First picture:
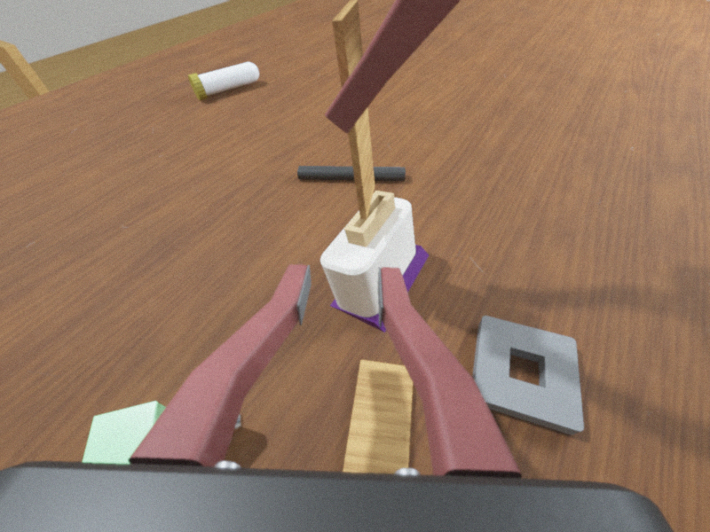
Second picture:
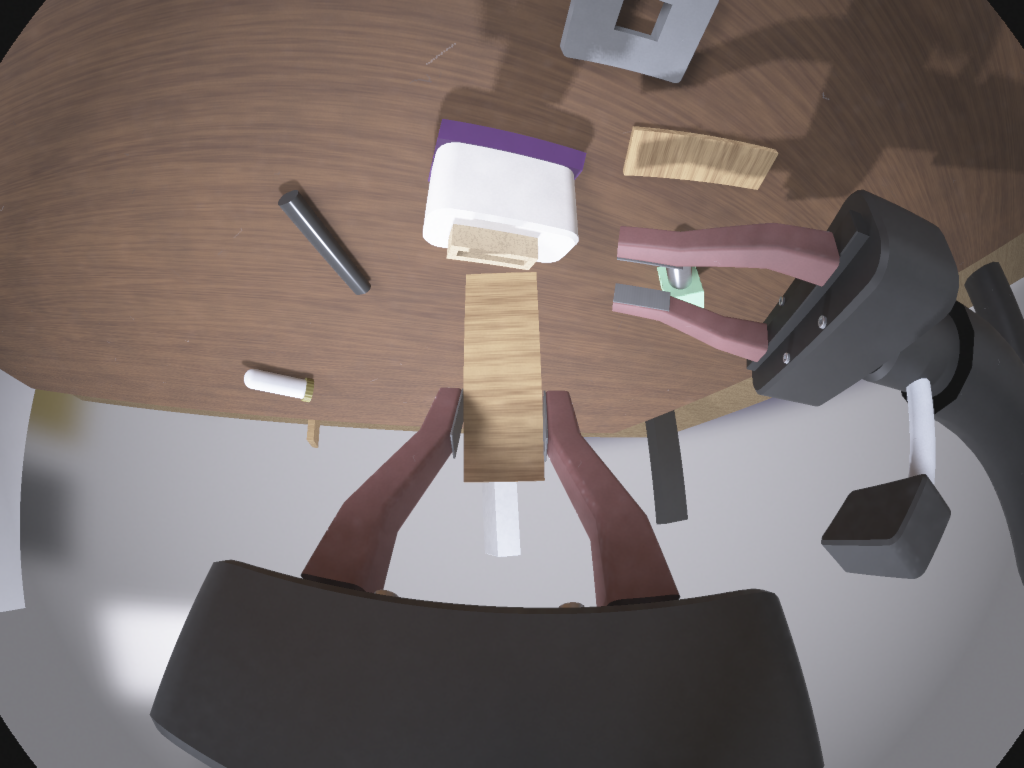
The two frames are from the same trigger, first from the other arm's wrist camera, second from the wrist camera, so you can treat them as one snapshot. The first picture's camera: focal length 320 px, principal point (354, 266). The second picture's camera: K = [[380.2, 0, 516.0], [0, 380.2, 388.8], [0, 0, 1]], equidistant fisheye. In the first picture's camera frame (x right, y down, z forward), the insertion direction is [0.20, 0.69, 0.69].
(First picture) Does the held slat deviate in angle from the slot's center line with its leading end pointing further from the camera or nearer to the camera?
Further
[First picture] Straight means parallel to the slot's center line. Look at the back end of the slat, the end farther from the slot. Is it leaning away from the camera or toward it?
Toward it
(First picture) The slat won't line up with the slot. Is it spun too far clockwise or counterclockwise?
It's spun 20° too far counterclockwise.
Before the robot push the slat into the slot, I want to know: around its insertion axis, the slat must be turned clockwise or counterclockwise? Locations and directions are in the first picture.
Clockwise
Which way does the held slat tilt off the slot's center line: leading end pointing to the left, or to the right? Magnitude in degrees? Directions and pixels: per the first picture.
4° left
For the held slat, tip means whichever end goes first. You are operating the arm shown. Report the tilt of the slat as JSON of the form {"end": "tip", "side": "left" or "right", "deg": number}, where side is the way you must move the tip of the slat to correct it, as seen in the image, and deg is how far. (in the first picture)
{"end": "tip", "side": "right", "deg": 4}
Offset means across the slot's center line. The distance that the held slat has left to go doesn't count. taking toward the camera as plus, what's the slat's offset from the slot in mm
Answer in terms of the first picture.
+4.2 mm
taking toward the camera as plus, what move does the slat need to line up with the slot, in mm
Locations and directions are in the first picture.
-4.2 mm
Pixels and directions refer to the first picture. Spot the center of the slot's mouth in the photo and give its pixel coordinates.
(369, 210)
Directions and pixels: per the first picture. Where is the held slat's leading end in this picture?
(367, 202)
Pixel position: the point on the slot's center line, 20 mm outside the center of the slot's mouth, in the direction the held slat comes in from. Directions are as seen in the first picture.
(363, 178)
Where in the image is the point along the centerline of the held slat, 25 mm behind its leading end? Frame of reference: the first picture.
(363, 159)
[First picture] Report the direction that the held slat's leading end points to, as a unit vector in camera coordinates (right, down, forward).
[0.12, 0.66, 0.74]
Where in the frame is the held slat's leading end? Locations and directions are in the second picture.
(501, 274)
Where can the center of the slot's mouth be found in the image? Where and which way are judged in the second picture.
(492, 258)
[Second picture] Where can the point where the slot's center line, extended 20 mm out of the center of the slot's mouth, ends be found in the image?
(490, 302)
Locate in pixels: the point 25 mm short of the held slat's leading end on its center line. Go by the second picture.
(501, 331)
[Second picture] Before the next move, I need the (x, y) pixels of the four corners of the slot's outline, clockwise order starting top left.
(458, 250), (527, 261), (523, 265), (456, 255)
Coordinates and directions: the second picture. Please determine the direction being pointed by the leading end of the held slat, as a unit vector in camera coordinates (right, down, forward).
[-0.02, -0.97, 0.23]
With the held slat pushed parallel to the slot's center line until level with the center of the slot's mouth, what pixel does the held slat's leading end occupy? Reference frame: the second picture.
(501, 256)
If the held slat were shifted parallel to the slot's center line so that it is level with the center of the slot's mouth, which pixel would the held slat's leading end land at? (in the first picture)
(370, 214)
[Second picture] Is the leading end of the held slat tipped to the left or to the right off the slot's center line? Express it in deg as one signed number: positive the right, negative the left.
-2
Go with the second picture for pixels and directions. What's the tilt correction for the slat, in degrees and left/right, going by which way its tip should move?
2° right
